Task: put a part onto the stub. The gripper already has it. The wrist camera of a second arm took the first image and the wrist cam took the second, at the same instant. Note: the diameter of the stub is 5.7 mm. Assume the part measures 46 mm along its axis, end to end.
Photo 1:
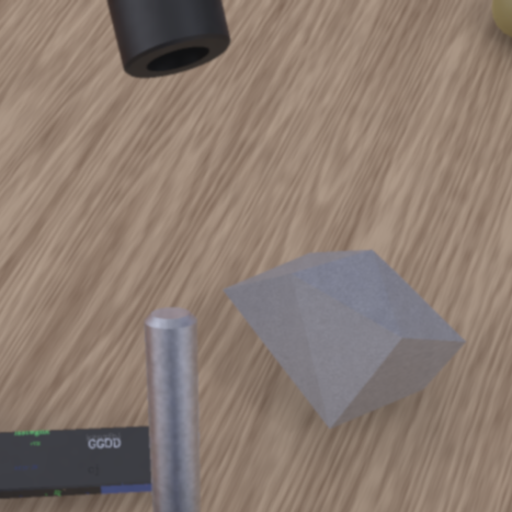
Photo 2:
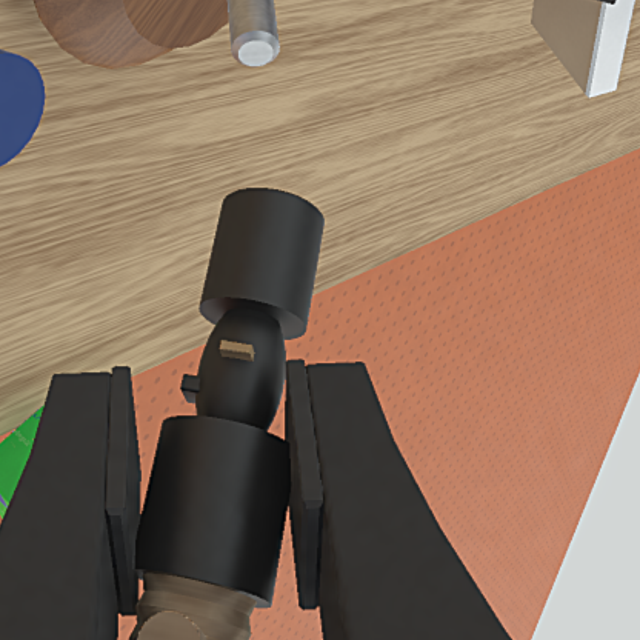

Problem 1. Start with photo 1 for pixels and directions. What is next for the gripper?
Swing the part's back end 12° right and 16° to the near side, pivoting on its leading end. Shift the part 1 mm left. Then slide it straight on.
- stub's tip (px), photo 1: (170, 313)
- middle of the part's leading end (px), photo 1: (177, 59)
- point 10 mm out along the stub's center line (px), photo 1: (167, 218)
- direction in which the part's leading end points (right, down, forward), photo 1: [0.24, 0.96, 0.13]
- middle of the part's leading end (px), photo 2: (273, 210)
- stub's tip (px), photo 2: (255, 53)
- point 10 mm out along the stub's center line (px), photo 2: (262, 115)
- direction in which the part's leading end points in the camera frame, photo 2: [0.22, -0.84, 0.49]
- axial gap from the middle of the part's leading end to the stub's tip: 25 mm
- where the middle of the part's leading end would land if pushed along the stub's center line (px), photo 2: (256, 44)
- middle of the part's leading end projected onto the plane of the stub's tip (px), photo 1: (184, 313)
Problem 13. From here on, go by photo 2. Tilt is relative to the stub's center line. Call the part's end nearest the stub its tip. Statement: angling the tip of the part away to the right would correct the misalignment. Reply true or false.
false
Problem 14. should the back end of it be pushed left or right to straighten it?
right
